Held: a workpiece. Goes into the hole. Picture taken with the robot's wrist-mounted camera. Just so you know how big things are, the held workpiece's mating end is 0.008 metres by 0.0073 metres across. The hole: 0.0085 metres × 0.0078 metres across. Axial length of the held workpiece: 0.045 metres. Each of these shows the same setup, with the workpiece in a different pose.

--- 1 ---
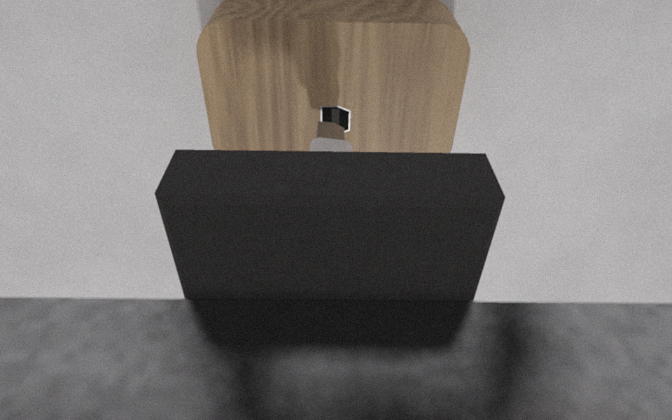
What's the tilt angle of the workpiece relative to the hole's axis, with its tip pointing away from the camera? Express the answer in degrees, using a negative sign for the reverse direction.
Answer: 0
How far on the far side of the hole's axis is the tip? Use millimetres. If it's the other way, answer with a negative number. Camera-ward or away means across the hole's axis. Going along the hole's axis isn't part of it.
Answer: 0
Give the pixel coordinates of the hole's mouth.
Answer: [335, 120]
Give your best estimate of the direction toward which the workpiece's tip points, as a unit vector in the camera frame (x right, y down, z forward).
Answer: [0.00, -0.64, 0.77]

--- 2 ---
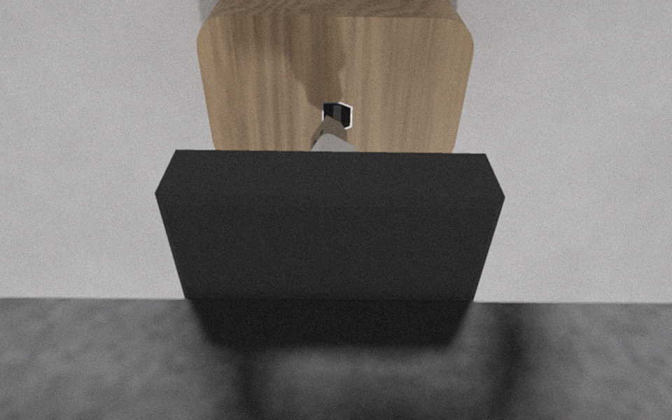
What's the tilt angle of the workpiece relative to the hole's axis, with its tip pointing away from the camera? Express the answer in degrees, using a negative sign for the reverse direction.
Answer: -2
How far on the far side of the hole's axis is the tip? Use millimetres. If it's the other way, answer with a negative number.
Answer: 0
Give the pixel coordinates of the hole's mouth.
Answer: [337, 116]
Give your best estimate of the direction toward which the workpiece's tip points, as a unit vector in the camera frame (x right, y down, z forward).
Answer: [0.00, -0.66, 0.75]

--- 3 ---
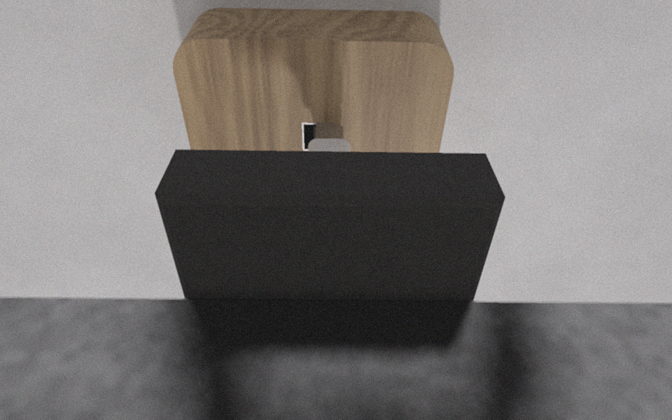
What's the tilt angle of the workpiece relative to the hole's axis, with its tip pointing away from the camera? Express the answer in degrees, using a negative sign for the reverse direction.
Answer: 2
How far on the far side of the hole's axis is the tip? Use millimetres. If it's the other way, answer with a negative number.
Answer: -3
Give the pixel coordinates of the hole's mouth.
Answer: [317, 137]
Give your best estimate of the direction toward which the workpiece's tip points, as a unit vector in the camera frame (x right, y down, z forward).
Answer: [0.00, -0.64, 0.77]
